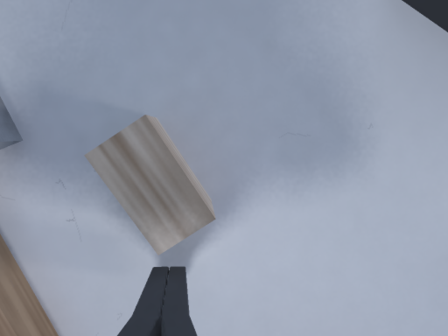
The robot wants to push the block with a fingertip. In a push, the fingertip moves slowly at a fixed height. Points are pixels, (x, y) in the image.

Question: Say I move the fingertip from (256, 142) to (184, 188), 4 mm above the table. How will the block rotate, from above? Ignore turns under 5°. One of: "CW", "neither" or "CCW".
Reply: CW
